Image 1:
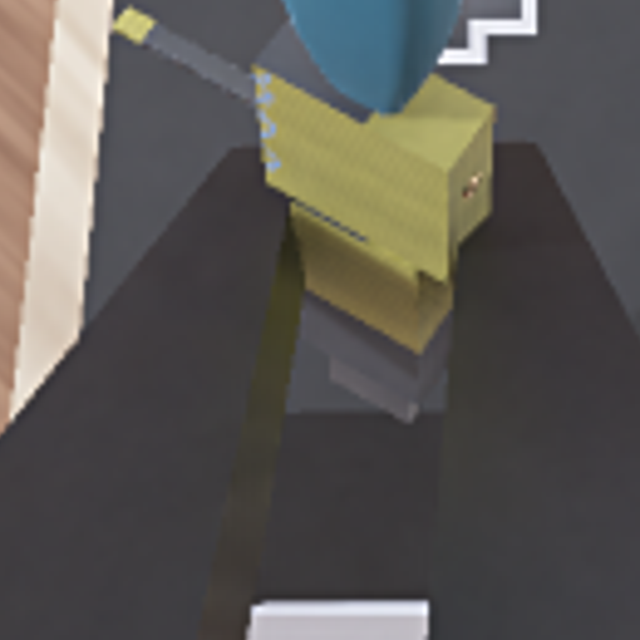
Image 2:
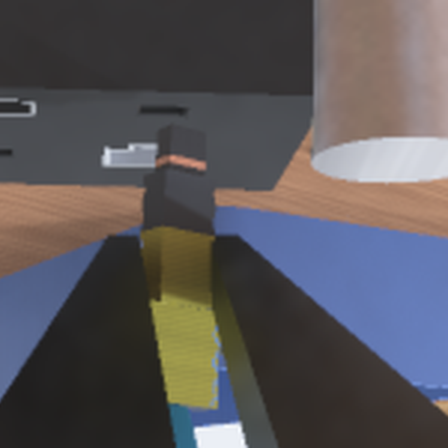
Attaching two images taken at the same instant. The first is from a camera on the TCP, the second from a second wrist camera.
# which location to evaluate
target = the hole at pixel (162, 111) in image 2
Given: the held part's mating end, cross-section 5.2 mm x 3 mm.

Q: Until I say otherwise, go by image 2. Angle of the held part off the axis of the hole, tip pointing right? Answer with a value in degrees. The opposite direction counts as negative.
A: 1.8

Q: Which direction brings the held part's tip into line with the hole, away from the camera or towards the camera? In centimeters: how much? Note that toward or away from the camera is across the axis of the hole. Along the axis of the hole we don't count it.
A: away, 0.8 cm

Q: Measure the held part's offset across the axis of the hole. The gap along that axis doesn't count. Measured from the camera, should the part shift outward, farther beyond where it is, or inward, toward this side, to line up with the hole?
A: Outward

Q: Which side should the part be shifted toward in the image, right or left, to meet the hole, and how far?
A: Left, 2 mm

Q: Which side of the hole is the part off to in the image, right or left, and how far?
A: Right, 2 mm

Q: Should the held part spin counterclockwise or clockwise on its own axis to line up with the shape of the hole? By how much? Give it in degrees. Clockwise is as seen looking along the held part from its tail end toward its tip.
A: counterclockwise, 31.3°

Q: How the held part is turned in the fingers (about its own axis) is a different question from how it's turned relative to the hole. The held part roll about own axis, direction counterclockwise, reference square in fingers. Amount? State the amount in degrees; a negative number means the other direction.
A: -31.3
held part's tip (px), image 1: (384, 381)
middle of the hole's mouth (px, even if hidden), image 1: (422, 287)
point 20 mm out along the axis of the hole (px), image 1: (408, 122)
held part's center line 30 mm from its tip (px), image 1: (374, 121)
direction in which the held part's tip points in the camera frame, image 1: [-0.05, 0.51, 0.86]
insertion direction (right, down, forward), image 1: [-0.02, 0.52, 0.86]
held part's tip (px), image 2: (181, 130)
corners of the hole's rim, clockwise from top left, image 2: (140, 106), (186, 107), (184, 116), (138, 115)
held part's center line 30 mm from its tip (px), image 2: (172, 376)
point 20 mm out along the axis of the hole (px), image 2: (161, 263)
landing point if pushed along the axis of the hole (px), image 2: (181, 91)
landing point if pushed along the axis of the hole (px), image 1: (388, 416)

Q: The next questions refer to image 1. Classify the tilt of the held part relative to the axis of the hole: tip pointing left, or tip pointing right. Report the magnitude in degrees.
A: left, 1.8°
